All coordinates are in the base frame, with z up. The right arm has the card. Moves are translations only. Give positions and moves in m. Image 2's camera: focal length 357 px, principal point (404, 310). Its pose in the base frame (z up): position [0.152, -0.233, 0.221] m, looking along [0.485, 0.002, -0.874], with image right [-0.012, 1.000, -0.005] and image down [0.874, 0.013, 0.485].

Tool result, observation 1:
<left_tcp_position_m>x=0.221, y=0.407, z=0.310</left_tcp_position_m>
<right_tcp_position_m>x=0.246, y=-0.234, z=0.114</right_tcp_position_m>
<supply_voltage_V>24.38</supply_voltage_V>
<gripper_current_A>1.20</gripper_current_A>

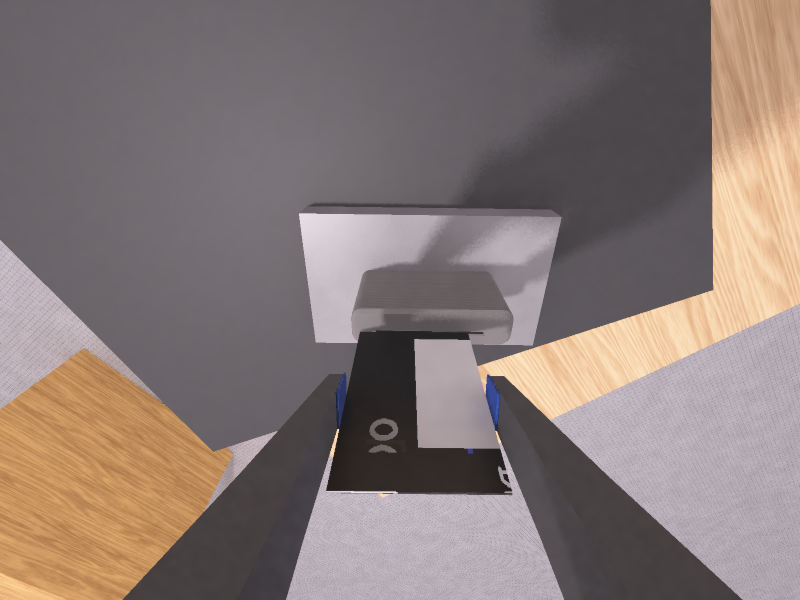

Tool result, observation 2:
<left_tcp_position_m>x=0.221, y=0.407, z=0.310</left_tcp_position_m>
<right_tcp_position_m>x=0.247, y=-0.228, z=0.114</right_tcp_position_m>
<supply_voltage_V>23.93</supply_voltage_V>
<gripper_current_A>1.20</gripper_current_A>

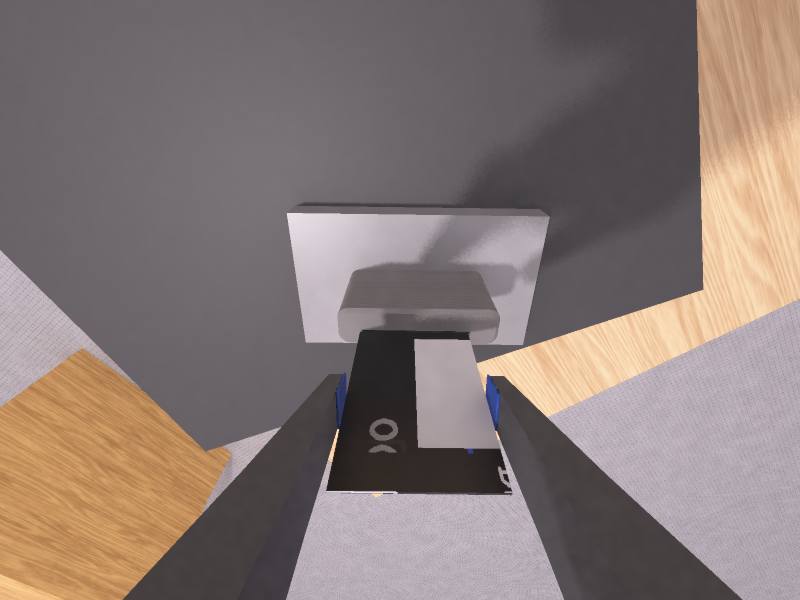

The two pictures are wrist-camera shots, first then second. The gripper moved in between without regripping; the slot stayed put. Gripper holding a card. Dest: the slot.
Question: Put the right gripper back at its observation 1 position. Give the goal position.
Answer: x=0.246, y=-0.234, z=0.114
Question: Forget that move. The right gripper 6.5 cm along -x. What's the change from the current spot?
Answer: x=-0.065, y=0.000, z=0.000
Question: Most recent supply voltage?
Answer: 23.93 V
